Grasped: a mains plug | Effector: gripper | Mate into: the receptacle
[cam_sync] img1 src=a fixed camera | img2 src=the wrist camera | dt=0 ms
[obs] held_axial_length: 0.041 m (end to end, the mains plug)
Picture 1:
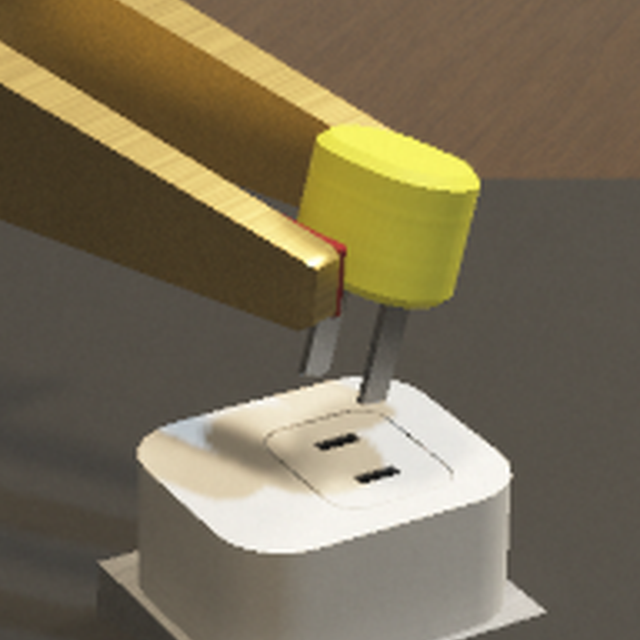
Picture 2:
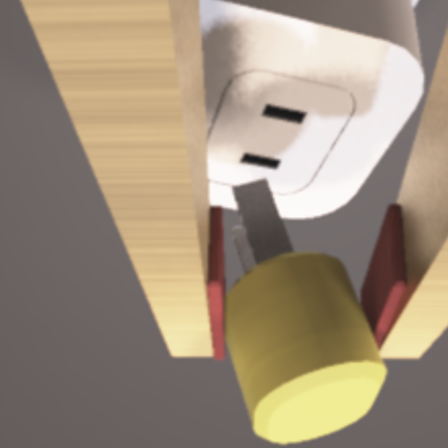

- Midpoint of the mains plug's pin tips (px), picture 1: [341, 388]
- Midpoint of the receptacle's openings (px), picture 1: [357, 458]
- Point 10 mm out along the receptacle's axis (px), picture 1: [358, 405]
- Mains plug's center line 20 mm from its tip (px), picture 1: [370, 274]
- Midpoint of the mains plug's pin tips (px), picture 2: [247, 205]
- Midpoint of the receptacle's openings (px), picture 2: [272, 138]
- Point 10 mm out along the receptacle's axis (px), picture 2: [273, 181]
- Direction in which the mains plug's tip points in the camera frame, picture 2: [-0.26, -0.90, 0.35]
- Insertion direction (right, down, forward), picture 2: [0.01, -0.92, 0.40]
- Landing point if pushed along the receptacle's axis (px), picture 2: [246, 140]
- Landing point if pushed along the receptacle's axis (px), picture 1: [339, 469]
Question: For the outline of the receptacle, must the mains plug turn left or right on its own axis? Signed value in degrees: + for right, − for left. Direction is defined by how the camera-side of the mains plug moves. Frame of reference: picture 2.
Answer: 18
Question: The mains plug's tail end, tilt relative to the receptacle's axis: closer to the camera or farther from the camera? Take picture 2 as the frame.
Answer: Farther
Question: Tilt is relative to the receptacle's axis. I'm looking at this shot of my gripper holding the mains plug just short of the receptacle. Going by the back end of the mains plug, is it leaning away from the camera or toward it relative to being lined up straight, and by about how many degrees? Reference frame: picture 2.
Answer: Away from the camera, 3°
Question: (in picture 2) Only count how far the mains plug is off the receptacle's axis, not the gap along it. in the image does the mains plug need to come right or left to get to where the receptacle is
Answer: right
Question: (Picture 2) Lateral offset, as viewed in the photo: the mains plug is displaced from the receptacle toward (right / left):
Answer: Left
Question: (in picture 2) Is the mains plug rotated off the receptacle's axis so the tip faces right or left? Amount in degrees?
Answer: 15° left
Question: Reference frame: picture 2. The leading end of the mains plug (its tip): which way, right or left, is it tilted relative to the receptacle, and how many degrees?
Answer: Left, 15°
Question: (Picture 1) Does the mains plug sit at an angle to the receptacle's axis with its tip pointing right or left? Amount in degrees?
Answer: 12° left
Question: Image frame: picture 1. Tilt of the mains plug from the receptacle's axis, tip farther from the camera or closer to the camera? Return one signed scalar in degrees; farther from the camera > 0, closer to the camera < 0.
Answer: -10
